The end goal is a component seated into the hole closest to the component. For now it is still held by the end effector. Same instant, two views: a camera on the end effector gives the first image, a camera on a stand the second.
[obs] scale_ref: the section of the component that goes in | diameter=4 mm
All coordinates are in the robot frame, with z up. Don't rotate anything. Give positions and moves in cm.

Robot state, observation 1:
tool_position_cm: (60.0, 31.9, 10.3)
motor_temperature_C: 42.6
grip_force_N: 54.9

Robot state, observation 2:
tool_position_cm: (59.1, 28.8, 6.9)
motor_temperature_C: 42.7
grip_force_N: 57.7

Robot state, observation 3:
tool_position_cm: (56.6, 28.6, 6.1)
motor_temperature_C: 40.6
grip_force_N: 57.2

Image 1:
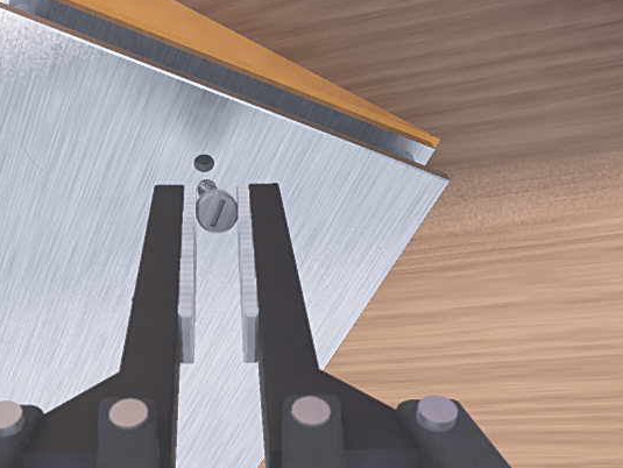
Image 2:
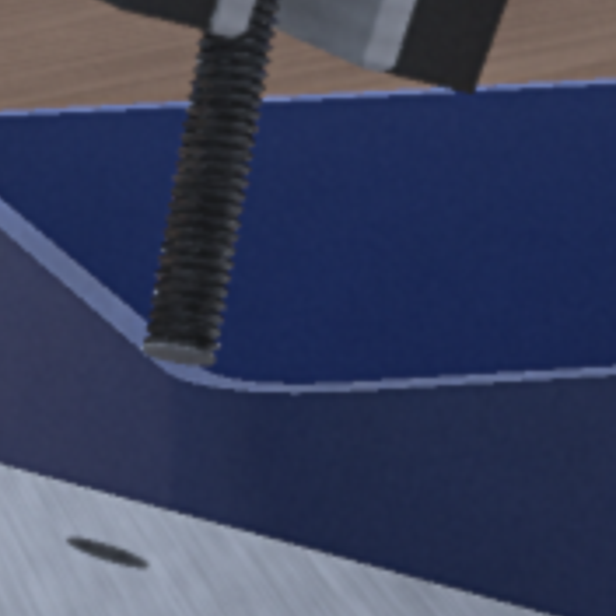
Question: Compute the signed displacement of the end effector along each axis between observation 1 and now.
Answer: (-3.4, -3.3, -4.2)
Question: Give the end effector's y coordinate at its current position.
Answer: 28.6
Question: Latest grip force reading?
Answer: 57.2 N
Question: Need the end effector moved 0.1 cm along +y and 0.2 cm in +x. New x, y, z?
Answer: (56.8, 28.7, 6.1)
